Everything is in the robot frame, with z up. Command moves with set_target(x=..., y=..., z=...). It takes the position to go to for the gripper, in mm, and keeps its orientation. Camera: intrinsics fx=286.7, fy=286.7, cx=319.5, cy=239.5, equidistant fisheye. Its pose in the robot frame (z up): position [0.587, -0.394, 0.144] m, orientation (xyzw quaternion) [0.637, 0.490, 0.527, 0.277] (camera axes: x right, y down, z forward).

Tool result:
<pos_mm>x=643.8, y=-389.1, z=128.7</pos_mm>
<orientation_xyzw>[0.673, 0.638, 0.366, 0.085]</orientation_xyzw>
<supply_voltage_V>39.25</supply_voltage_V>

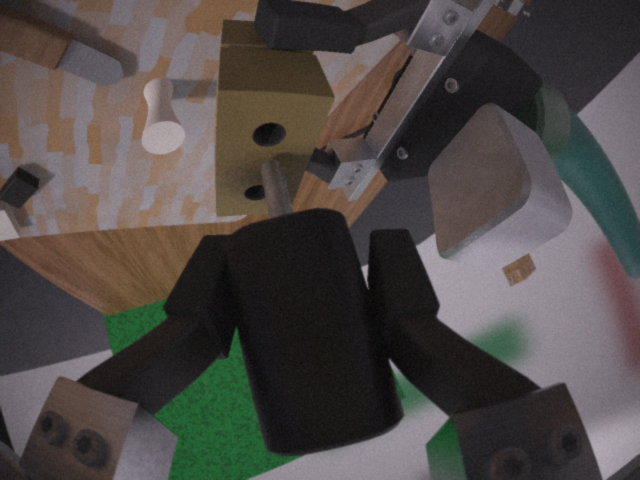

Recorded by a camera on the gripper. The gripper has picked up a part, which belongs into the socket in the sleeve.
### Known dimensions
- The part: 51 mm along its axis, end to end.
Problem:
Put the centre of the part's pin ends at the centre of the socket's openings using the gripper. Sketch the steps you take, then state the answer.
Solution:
Now at x=643.8, y=-389.1, z=128.7
Move by x=-7.0, y=-1.9, z=-2.7
x: 643.8 - 7.0 = 636.8
y: -389.1 - 1.9 = -391.0
z: 128.7 - 2.7 = 126.0
So: set_target(x=636.8, y=-391.0, z=126.0)

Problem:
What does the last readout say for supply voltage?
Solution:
39.25 V

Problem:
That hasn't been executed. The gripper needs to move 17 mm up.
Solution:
set_target(x=643.8, y=-389.1, z=145.7)
